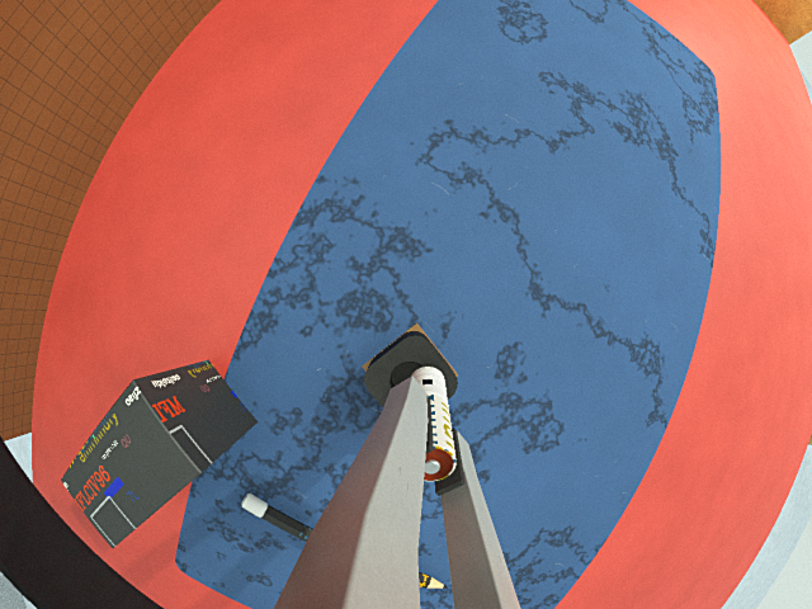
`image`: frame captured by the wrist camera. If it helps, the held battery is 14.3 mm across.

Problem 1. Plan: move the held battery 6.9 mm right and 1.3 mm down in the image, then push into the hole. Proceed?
No. That move goes the wrong way. Tilt the held battery's rear end 3 degrees right and 15 degrees up in the image, pivoting on its tip. Move the held battery 6.9 mm left and 1.3 mm down in the image. Then slide it straight in.
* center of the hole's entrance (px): (409, 382)
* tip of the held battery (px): (427, 381)
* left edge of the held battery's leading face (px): (409, 381)
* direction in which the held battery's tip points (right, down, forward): [0.03, -0.26, 0.96]
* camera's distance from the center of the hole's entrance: 14.5 cm
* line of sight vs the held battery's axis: 29 degrees
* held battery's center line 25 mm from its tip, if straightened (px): (432, 399)
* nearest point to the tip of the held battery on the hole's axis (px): (410, 384)
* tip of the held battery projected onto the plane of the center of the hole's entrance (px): (426, 379)
